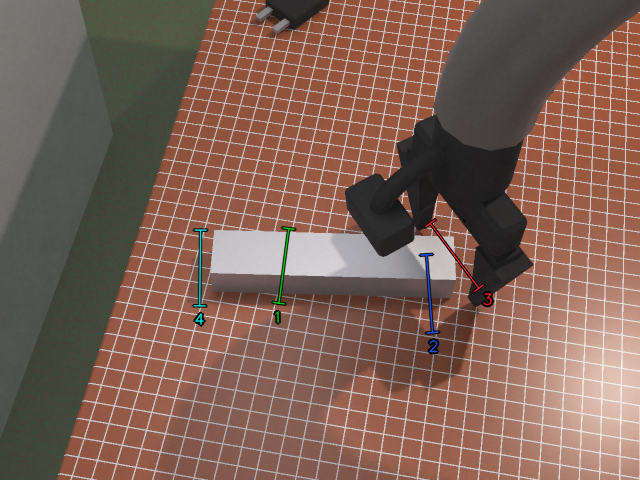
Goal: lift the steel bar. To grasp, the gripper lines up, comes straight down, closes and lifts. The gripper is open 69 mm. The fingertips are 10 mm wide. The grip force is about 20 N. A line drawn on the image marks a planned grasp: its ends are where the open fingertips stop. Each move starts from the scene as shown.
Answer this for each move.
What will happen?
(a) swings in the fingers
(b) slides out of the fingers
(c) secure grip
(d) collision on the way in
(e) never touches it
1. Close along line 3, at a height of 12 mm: b
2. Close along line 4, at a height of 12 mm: e
